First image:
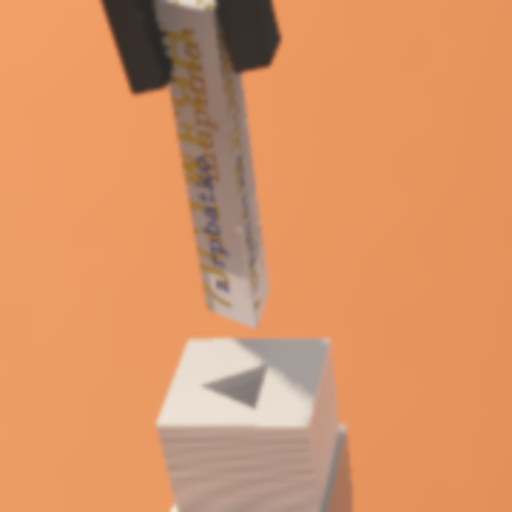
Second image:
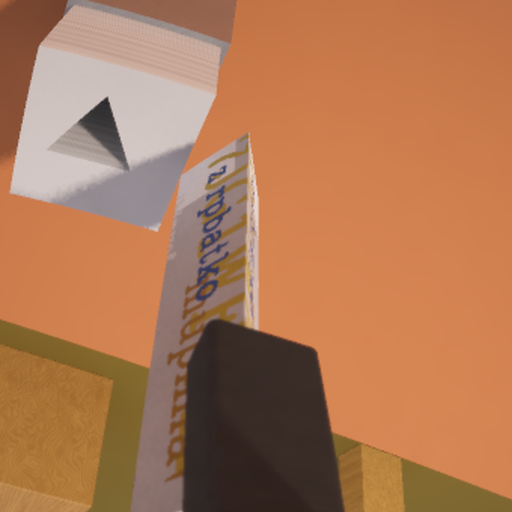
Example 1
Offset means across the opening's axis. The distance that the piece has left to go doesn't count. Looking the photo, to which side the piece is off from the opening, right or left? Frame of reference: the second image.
Right
